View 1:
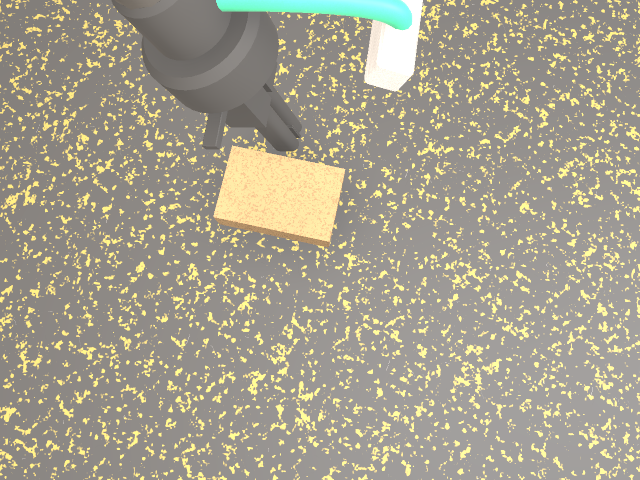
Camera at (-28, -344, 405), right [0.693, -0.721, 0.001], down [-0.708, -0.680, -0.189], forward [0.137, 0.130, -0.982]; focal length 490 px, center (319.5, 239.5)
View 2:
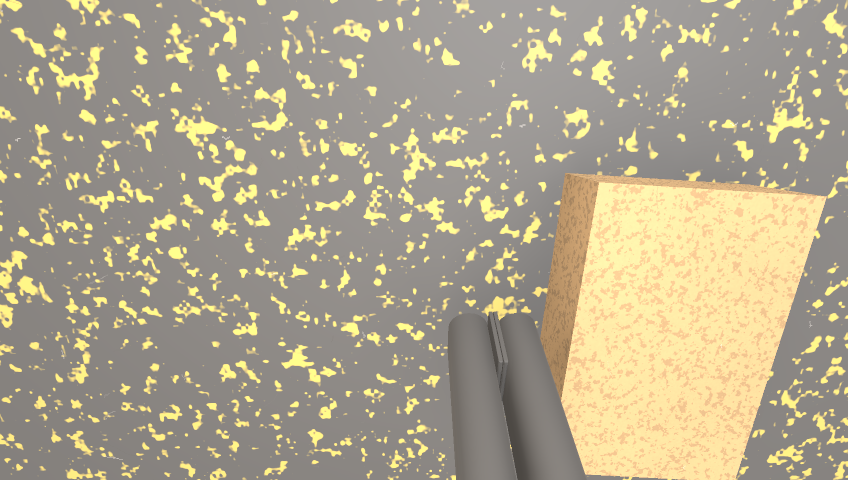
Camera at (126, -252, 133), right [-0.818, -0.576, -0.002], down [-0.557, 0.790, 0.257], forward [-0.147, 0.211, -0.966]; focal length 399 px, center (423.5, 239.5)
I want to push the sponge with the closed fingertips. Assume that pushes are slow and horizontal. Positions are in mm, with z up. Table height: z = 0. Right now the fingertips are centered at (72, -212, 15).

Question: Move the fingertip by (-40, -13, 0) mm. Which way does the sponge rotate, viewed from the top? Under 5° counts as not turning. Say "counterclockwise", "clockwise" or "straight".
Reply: counterclockwise
